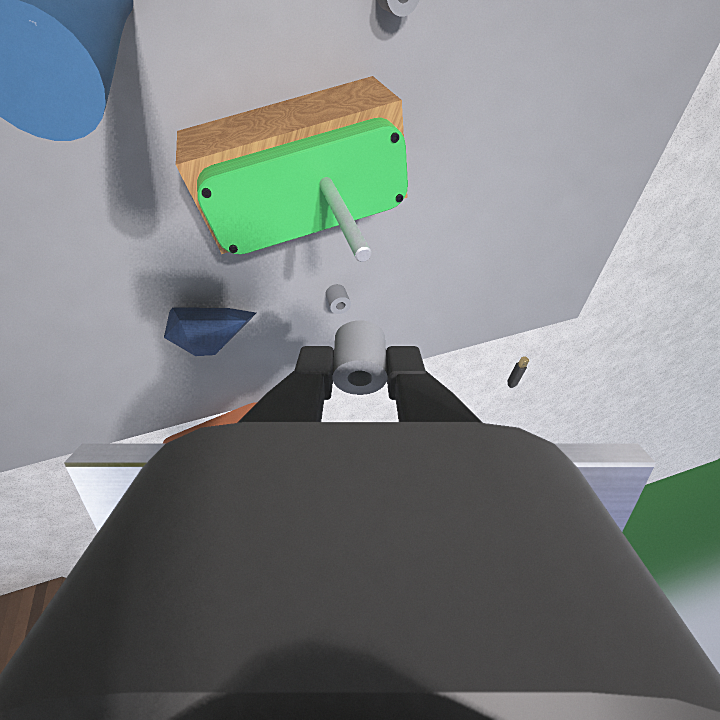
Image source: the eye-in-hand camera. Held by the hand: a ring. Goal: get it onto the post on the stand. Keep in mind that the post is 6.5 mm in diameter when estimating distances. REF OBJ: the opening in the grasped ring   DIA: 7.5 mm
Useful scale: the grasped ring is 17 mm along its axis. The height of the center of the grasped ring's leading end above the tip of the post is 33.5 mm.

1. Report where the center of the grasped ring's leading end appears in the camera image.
(359, 338)

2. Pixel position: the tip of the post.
(363, 255)

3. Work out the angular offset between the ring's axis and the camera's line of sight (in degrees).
45°

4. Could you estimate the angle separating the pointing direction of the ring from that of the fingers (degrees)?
20°

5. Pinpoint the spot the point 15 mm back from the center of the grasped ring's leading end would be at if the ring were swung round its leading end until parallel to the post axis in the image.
(373, 371)

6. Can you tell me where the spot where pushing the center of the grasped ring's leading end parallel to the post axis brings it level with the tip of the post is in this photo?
(335, 278)

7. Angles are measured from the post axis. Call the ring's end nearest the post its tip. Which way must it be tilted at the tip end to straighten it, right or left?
left

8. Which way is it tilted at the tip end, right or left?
right

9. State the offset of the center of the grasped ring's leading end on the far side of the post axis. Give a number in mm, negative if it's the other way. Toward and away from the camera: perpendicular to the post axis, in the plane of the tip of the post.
4.0

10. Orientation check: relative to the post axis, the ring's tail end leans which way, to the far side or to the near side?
near side

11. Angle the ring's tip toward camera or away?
toward
